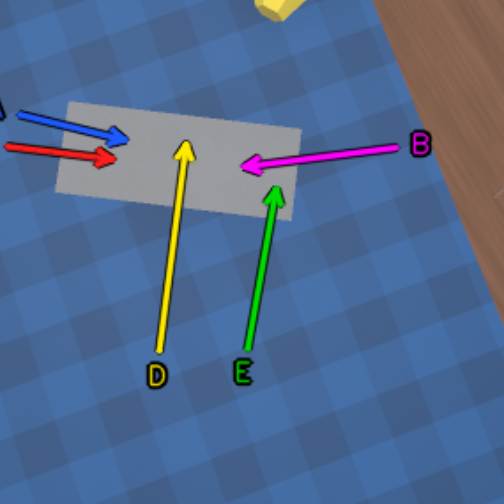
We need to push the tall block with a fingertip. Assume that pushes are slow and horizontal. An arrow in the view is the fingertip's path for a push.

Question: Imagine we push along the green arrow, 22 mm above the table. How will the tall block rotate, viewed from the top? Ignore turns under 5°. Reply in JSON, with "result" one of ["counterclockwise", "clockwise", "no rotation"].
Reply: {"result": "counterclockwise"}
